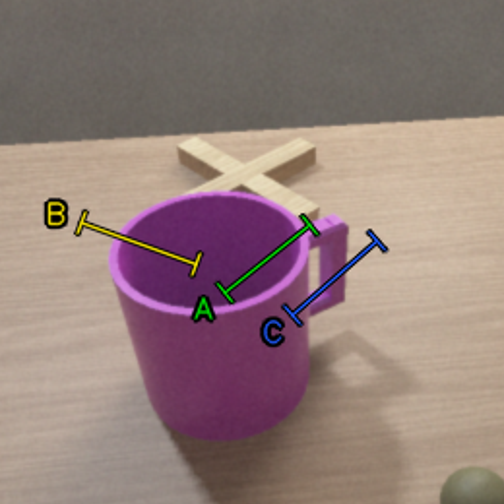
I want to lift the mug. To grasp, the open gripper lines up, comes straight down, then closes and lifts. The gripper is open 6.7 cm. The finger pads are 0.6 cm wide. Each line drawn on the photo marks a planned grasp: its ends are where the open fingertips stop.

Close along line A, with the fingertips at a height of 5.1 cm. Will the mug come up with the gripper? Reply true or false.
true
